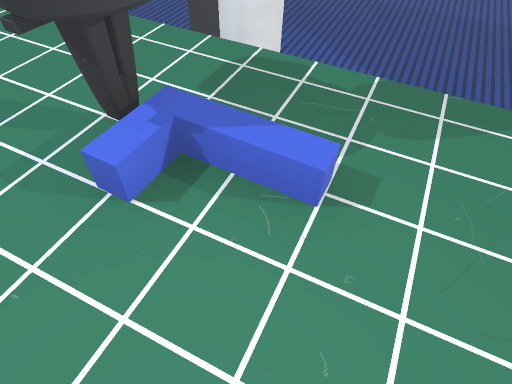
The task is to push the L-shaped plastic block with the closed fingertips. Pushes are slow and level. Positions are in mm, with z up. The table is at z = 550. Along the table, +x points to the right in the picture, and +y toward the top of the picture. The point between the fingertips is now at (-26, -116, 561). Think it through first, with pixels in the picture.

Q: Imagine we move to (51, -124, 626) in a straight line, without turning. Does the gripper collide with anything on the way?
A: Path of the gripper's tip: (123, 115) to (235, 22)
Height above the table: 11 mm to 76 mm
After 21 mm, a finger hits the L-shaped plastic block at (157, 92).
Answer: Yes.
